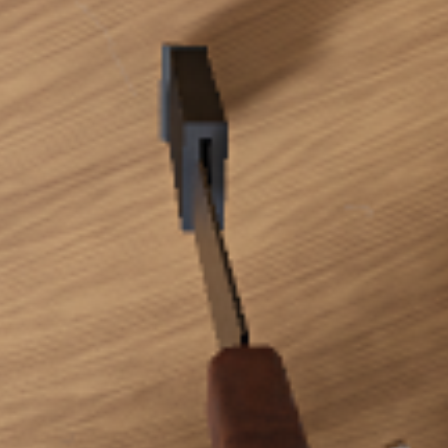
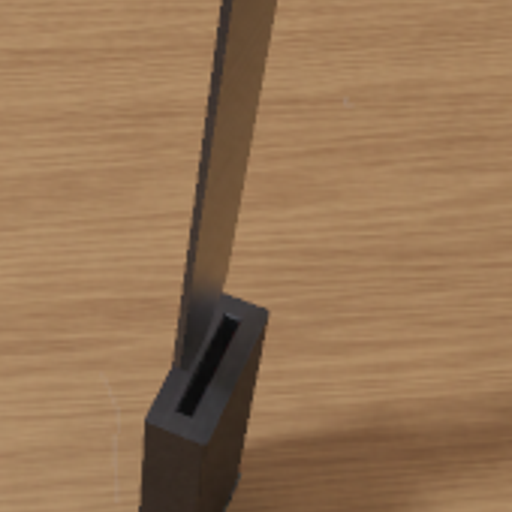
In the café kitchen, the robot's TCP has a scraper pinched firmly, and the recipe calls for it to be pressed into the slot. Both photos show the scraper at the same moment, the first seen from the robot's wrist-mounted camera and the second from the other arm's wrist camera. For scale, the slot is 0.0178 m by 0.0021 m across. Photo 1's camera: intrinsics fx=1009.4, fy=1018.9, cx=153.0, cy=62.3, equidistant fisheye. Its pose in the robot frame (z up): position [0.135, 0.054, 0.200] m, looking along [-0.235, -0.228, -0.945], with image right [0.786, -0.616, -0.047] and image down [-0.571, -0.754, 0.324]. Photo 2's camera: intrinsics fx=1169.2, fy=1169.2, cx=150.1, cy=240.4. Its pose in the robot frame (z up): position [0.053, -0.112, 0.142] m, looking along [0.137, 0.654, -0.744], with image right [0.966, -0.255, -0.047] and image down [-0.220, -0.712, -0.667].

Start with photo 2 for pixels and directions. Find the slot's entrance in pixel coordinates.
(209, 363)
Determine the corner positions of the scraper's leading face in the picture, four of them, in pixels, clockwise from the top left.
(202, 335), (205, 337), (187, 371), (184, 370)
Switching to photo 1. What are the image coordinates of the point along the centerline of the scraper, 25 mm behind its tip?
(207, 239)
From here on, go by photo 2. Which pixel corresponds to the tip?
(195, 353)
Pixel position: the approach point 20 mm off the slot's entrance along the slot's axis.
(221, 275)
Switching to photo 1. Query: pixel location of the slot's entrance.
(204, 179)
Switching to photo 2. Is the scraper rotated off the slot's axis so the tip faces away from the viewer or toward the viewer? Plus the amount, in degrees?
0°
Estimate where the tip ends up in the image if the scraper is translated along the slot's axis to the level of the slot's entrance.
(194, 358)
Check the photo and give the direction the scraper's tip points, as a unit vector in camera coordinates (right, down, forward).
[-0.06, 0.64, 0.77]
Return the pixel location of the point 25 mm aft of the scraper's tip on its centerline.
(213, 239)
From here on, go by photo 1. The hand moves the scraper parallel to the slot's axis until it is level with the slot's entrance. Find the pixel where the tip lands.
(193, 179)
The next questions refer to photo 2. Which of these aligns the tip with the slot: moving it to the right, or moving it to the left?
right
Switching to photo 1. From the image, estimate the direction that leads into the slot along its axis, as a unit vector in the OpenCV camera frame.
[-0.04, -0.33, 0.94]
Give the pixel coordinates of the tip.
(194, 182)
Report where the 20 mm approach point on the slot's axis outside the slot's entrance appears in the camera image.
(213, 224)
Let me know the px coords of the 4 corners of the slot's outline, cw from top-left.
(200, 139), (210, 139), (207, 216), (198, 217)
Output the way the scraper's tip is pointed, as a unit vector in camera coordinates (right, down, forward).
[-0.07, -0.32, 0.95]
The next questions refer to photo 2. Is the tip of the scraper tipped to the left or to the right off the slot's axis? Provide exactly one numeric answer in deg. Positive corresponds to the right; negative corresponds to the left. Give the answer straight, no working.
-1
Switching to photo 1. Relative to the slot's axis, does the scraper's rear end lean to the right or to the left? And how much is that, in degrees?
1° right
